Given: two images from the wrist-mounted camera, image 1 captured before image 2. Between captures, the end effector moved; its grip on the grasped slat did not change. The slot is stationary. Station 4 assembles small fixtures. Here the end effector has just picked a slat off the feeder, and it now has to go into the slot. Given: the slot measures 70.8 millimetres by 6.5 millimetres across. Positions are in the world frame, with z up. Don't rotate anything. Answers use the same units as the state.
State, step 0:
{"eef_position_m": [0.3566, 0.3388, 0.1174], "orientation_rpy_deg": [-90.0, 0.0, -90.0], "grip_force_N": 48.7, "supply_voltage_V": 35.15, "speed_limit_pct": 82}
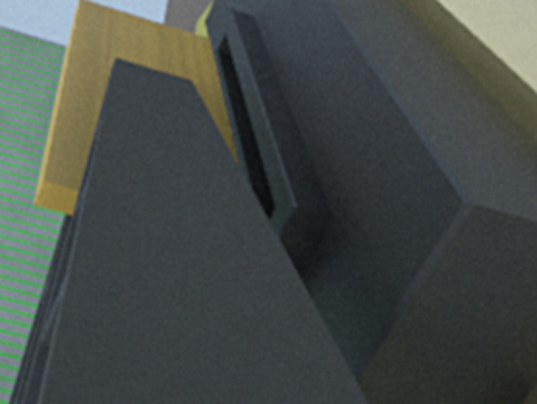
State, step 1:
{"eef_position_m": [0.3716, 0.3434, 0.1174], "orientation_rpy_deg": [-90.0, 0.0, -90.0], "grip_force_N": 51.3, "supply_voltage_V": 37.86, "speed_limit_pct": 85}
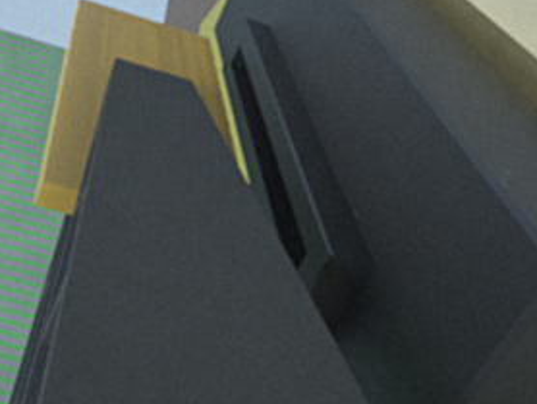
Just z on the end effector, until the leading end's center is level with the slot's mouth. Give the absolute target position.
[0.3716, 0.3434, 0.1094]
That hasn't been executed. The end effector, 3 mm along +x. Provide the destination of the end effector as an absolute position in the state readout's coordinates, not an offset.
[0.3746, 0.3434, 0.1174]
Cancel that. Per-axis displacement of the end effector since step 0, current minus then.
[0.0150, 0.0046, 0.0000]
